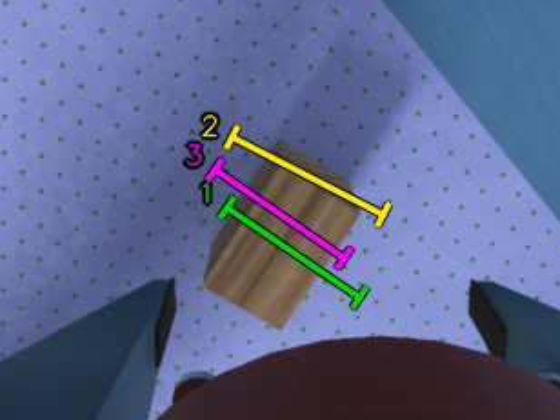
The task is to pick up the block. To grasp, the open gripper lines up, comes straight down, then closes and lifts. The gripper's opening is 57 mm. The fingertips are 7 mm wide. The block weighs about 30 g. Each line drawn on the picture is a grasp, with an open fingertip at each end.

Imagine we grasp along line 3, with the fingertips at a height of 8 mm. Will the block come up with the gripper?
Yes.
